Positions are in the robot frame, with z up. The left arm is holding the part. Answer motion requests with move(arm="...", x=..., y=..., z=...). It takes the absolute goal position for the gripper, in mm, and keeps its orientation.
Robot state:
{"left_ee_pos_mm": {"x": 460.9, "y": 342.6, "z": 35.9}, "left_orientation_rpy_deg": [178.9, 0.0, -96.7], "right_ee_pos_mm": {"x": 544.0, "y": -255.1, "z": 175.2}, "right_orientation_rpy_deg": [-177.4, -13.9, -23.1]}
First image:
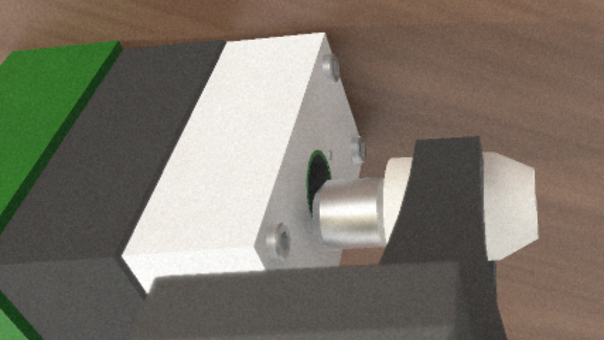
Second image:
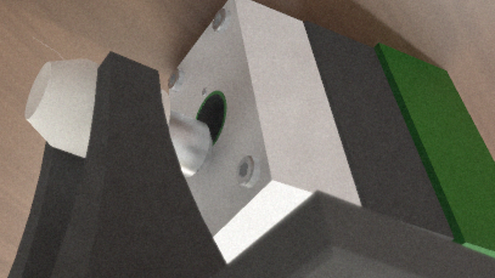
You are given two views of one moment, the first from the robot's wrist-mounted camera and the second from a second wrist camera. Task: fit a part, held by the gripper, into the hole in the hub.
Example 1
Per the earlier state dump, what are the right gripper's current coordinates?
{"x": 544.0, "y": -255.1, "z": 175.2}

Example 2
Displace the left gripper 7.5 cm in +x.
move(arm="left", x=535.9, y=342.6, z=35.9)
